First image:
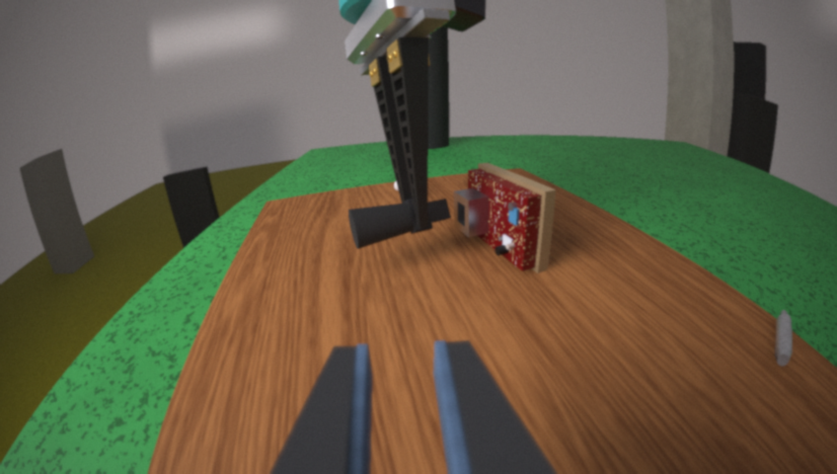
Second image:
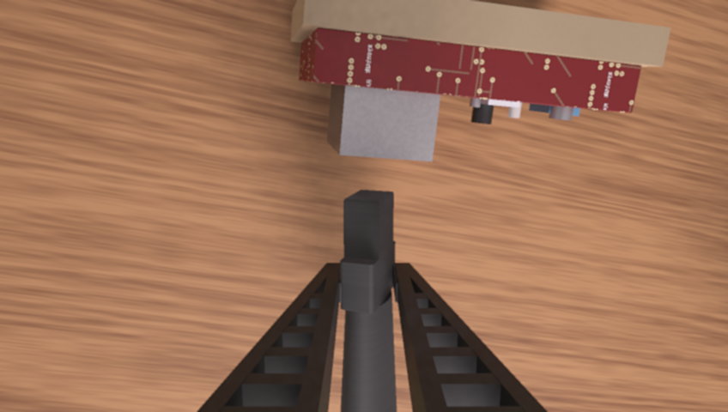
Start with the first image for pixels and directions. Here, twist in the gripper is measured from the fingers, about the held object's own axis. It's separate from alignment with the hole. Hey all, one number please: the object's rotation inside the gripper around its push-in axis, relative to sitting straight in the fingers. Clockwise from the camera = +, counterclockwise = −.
-18°
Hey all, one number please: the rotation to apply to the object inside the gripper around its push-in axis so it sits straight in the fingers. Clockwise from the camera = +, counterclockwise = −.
18°
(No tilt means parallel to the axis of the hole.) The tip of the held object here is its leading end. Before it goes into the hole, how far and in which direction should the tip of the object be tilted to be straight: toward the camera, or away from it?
5° toward the camera
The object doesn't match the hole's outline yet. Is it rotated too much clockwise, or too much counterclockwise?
It's rotated too much counterclockwise.
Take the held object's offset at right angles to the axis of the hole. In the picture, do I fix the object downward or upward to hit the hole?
Fix it downward in the picture.
